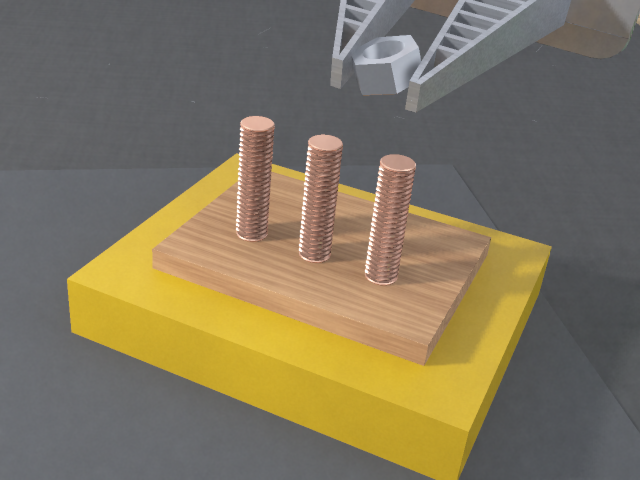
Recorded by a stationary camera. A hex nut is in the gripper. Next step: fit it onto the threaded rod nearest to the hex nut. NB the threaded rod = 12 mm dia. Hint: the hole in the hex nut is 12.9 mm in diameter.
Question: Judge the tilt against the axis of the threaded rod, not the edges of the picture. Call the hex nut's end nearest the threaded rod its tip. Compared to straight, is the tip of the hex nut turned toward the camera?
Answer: No
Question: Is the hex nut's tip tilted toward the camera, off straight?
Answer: No.
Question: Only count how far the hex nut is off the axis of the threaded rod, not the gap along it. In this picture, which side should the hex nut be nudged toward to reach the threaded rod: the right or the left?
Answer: It should be nudged toward the right.
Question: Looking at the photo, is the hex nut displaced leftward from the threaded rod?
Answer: Yes
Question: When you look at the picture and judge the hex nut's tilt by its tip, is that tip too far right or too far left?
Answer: The tip is too far right.
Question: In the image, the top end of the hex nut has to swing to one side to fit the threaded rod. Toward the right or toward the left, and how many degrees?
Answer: Toward the right, 18°
